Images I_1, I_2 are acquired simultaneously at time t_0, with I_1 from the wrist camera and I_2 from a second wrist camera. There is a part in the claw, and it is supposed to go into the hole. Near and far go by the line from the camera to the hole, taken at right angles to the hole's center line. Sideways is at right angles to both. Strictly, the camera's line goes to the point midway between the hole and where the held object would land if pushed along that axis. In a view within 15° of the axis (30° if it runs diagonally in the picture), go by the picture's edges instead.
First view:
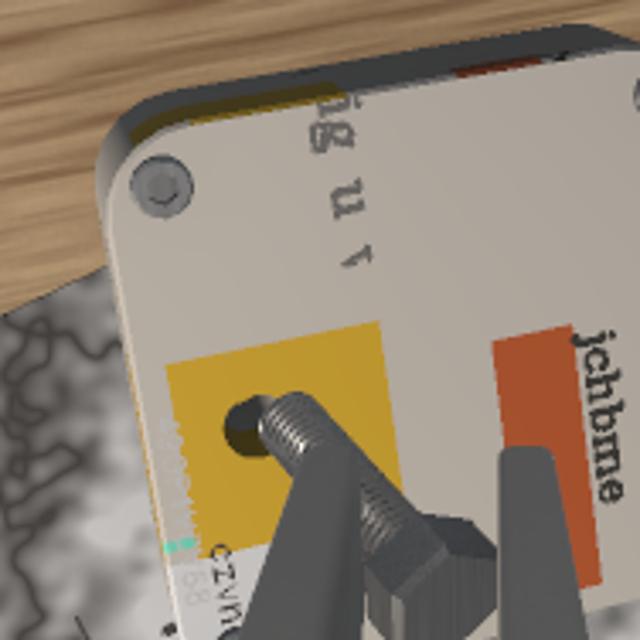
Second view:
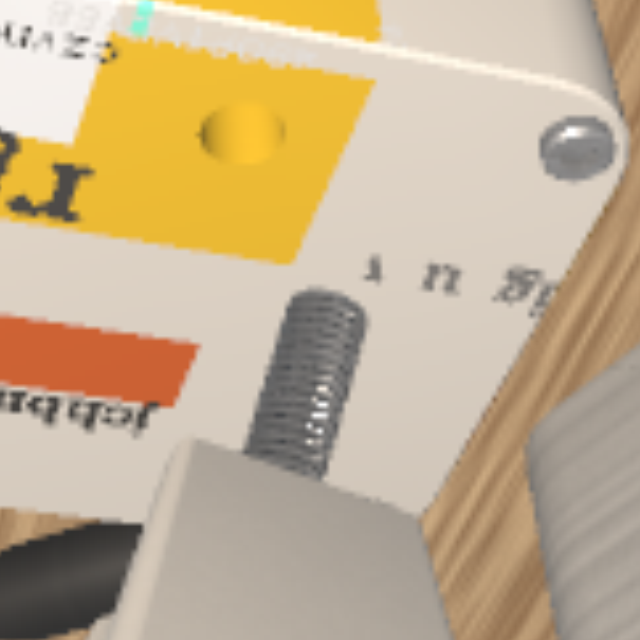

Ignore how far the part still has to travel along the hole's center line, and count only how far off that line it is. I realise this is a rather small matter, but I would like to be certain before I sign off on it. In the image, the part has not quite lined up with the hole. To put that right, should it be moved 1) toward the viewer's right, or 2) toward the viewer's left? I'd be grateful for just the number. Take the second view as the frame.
2
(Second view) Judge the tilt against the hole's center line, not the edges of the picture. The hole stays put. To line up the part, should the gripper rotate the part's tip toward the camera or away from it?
Rotate the tip 8.7° away from the camera.
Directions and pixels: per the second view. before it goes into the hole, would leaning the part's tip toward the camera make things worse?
yes
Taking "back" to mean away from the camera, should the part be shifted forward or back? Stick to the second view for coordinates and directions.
forward
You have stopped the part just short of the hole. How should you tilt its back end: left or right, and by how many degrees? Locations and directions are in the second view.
Right, 19.1°
